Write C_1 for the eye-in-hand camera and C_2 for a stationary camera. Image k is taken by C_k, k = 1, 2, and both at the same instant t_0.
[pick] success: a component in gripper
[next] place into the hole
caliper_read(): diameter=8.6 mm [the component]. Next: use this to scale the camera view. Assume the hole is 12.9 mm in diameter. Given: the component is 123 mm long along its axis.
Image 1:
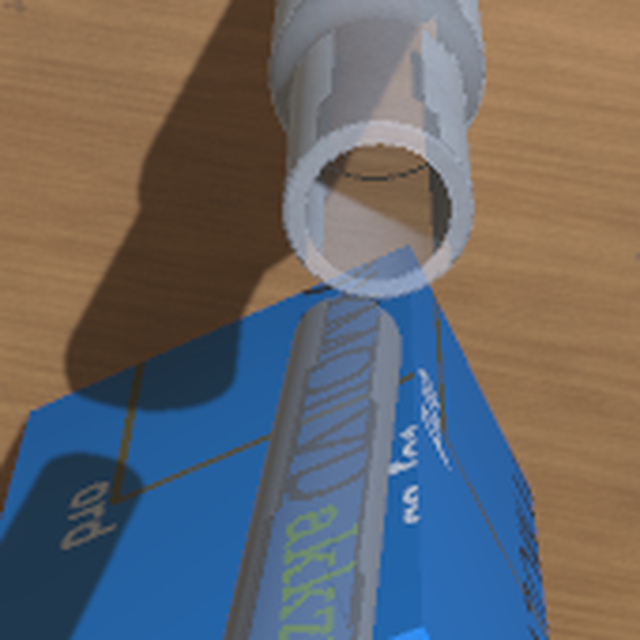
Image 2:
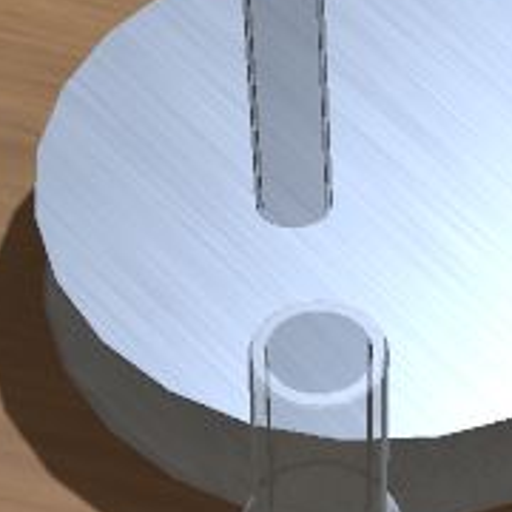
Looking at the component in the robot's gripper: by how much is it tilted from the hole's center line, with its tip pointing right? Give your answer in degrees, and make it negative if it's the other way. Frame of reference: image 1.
+2

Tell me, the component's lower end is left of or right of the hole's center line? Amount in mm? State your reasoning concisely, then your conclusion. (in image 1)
Tip at (347,347), hole at (377,213)
Gap along the axis ≈ 27.6 mm
Pushed straight in, it lands at (349,221)
Its miss has a component of 28.3 px left
Scale that way ≈ 11.35 px/mm
Offset = 28.3 / 11.35 = 2.5 mm
Final answer: 2.5 mm left

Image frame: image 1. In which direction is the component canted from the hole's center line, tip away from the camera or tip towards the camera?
away

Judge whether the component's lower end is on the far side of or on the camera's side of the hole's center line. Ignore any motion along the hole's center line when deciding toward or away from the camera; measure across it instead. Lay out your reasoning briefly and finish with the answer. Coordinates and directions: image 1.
Image 1: tip at (347,347), hole at (377,213)
Image 2: tip at (294,202), hole at (318,352)
Let g be the gap along the axis, d the offset away from image 1's camera, and s the offset to the right in image 1
s ≈ -2.5 mm
In image 1 it looks 10.6 mm out along the axis: 0.36 g + 0.93 d + 0.01 s = 10.6
In image 2 it looks 17.0 mm out along the axis: 0.63 g - 0.77 d - 0.11 s = 17.0
Solving: g = 27.5 mm, d = 0.8 mm
Final answer: far side

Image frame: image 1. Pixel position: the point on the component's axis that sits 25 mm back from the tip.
(329,453)

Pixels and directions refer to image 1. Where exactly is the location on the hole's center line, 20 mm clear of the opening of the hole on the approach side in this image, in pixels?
(378,301)

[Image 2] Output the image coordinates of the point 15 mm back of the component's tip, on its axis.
(288,101)

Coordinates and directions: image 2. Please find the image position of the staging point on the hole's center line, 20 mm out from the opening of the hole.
(317,243)

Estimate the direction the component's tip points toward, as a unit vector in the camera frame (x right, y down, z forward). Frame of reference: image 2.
[-0.06, 0.74, 0.67]

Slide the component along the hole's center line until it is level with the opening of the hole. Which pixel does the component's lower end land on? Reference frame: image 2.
(297,355)

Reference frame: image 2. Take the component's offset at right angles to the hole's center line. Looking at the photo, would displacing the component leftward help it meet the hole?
No

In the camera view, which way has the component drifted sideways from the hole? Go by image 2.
To the left
